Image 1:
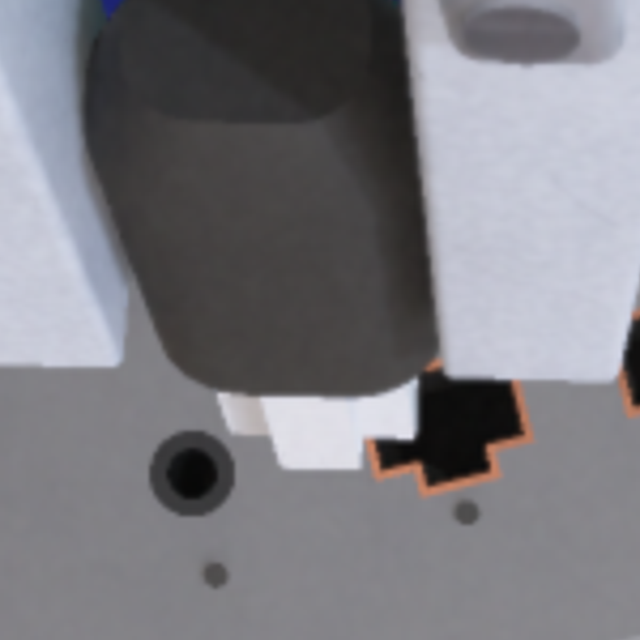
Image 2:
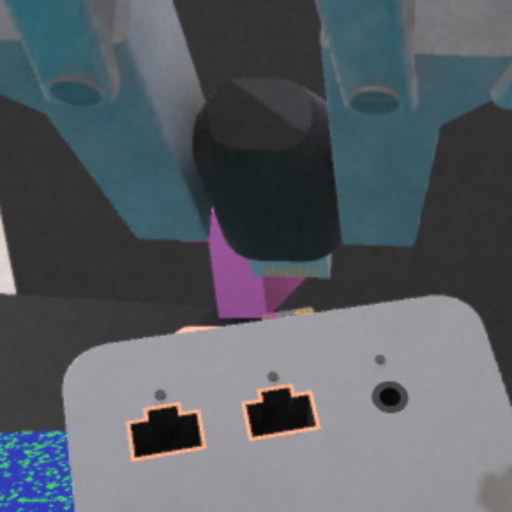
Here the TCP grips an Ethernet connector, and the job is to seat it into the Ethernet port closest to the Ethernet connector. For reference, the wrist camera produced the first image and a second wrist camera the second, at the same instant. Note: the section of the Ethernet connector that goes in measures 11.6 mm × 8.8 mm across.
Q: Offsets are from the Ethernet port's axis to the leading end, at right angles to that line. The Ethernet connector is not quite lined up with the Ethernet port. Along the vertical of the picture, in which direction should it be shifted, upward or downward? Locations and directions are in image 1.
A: Upward

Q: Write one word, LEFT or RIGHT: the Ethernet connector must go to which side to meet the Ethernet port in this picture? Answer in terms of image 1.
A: RIGHT

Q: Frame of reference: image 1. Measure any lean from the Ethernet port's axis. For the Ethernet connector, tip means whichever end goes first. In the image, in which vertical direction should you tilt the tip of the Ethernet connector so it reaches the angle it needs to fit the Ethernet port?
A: Up

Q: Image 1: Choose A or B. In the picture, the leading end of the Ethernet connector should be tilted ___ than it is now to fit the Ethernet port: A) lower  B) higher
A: B

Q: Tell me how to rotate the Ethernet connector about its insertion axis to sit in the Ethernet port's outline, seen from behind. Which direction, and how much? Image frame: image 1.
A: Counterclockwise, 15 degrees

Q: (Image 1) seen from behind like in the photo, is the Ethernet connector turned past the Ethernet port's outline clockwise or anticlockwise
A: clockwise

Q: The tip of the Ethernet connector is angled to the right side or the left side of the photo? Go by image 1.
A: It is angled to the left side.
